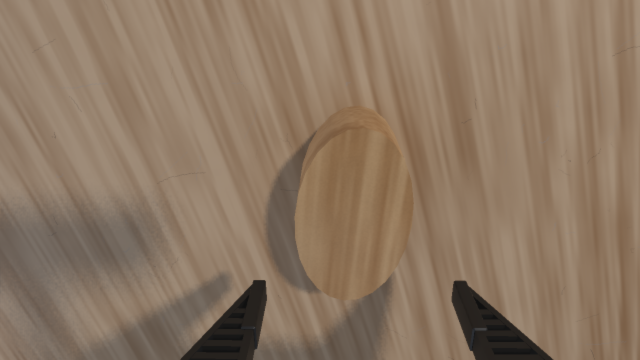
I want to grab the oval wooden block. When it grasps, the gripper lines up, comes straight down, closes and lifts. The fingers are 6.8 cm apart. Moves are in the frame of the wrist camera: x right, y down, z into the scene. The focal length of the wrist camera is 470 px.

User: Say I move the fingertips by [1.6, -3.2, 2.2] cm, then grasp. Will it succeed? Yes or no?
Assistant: No
